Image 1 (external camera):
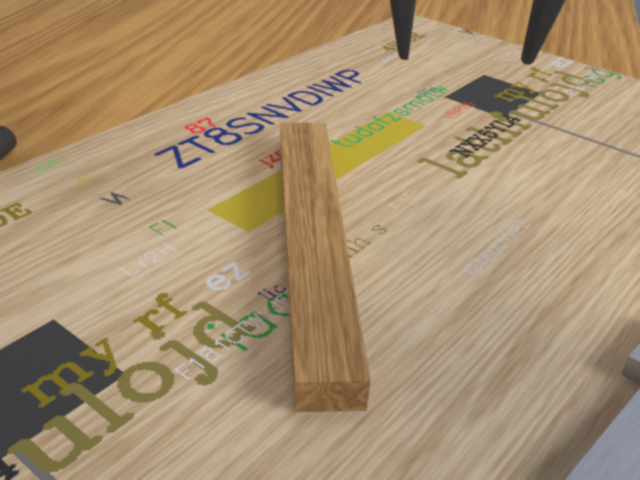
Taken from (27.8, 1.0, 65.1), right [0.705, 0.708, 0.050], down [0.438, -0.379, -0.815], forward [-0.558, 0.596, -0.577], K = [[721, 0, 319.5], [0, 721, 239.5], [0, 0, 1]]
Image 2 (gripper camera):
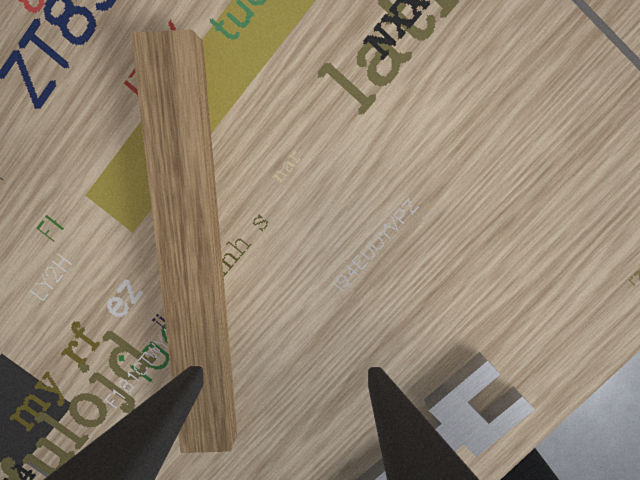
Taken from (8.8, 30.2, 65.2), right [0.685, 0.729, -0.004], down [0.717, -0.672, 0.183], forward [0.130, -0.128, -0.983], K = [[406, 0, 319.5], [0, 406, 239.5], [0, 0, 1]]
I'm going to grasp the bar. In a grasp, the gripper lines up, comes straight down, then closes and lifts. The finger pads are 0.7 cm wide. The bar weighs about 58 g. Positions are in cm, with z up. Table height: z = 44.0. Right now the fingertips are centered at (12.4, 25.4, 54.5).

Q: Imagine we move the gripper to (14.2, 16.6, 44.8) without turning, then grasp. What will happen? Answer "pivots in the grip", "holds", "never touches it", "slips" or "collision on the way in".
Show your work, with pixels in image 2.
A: Open fingertips: (166, 408) and (251, 408)
Their height above the table: 0.8 cm
Way in: clear.
The fingers overlap it by 0.8 cm from their tips.
Width at the pads: 2.7 cm
Once gripped, the pads press on it head-on.
Weight: about 58 g
Center of mass: (191, 258), 8.5 cm horizontally from the middle of where it's gripped
The pads can hold that.
Answer: holds

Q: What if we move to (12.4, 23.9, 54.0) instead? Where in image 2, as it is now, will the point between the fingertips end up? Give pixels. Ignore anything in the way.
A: (250, 399)

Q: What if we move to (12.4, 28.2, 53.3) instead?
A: (353, 299)

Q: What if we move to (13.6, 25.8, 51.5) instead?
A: (323, 349)

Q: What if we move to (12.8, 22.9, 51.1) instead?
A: (252, 378)

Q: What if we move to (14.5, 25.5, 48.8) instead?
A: (333, 339)

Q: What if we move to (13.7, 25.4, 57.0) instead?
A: (316, 470)

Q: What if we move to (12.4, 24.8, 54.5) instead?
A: (269, 390)

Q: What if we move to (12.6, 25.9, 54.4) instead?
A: (301, 367)
